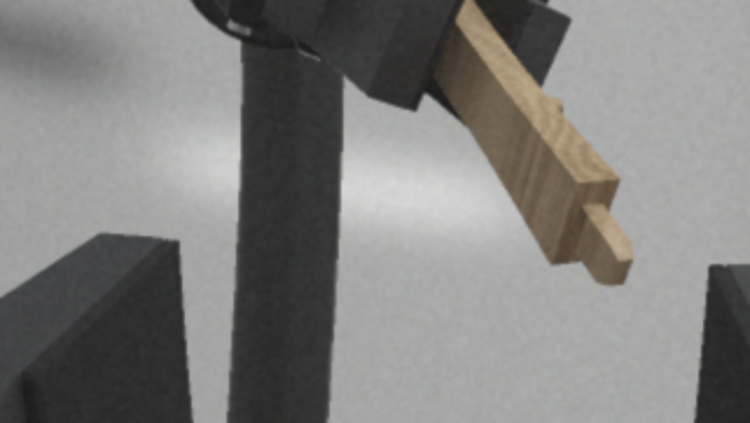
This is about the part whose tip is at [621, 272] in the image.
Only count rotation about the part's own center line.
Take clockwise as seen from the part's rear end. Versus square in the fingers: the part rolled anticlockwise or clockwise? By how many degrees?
clockwise, 18°

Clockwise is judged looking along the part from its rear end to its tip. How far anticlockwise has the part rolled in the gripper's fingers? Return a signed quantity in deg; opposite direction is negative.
-18

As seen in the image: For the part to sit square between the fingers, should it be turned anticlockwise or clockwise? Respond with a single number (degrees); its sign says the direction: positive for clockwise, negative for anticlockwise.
18

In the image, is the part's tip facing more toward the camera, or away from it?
toward
